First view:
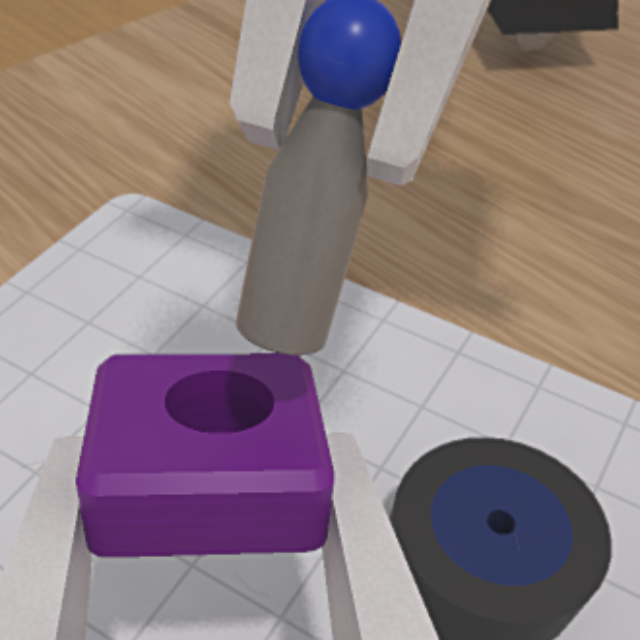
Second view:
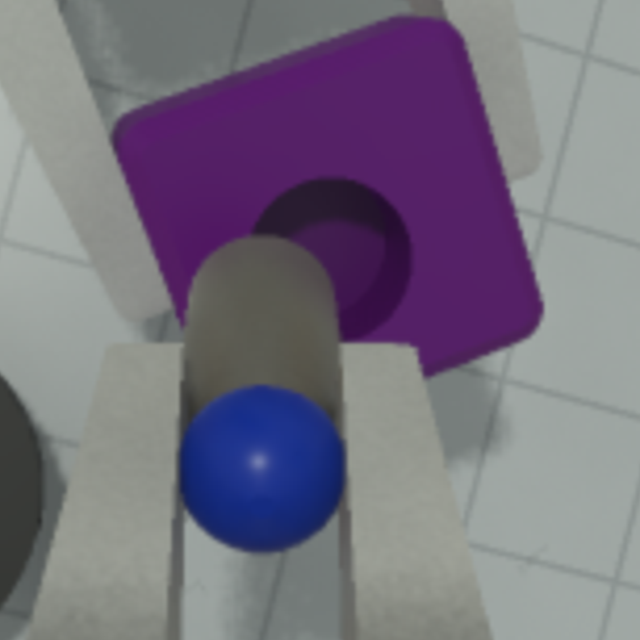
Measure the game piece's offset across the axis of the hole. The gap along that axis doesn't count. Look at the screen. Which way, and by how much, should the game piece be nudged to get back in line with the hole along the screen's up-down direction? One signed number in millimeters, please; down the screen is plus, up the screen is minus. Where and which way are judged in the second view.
-1 mm
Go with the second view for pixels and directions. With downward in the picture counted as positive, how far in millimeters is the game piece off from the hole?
+1 mm
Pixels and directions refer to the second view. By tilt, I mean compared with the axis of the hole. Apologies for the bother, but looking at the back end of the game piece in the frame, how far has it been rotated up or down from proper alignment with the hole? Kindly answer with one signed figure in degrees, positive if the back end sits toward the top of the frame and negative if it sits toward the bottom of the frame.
-7°
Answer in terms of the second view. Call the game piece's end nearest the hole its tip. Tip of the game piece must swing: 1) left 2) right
1
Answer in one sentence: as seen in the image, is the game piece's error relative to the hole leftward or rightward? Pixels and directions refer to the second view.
Its error is leftward.
